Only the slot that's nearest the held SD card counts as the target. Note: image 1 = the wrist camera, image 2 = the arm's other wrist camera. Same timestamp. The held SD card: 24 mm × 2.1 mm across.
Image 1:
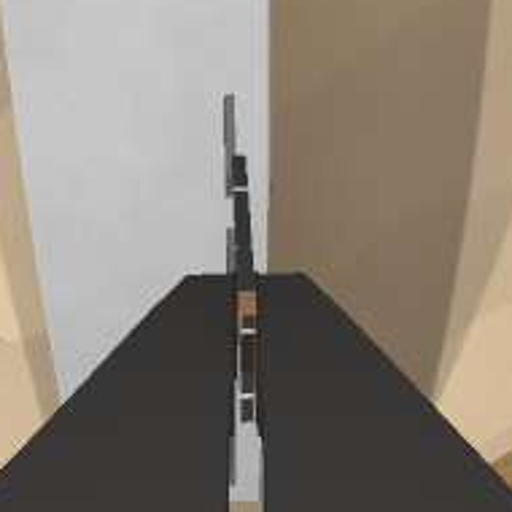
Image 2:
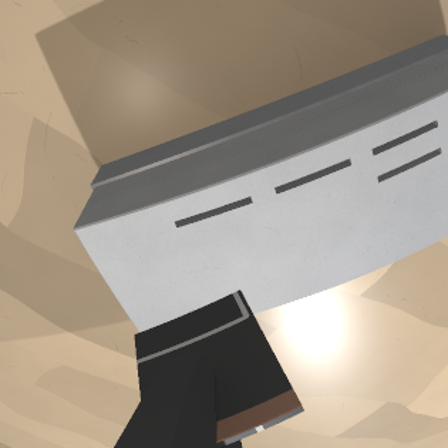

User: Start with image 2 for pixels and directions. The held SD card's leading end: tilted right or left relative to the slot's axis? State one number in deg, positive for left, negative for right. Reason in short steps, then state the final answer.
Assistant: Leading end at (188, 316)
30 mm back along its center line: (223, 432)
If it were straight, that would be at (181, 445)
The difference has a component of 42.2 px right
At about 6.7 px/mm, that's 42.2 / 6.7 = 6.3 mm
Its tail end leans asin(6.3 / 30) = 12° that way, so its leading end points left
Answer: 12
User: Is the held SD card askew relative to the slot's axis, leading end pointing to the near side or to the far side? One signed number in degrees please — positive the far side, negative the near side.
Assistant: 6
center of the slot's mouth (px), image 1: (229, 148)
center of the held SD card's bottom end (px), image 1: (240, 214)
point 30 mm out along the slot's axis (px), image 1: (228, 210)
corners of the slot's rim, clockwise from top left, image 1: (223, 95), (234, 94), (236, 198), (225, 198)
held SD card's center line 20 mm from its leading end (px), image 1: (244, 306)
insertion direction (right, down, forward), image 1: [0.08, -0.51, 0.86]
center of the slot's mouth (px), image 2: (213, 212)
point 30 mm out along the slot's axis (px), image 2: (216, 278)
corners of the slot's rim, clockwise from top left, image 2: (174, 221), (250, 196), (253, 202), (177, 227)
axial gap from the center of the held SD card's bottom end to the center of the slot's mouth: 42.4 mm
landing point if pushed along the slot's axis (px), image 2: (193, 213)
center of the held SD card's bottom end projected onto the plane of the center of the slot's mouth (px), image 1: (238, 123)
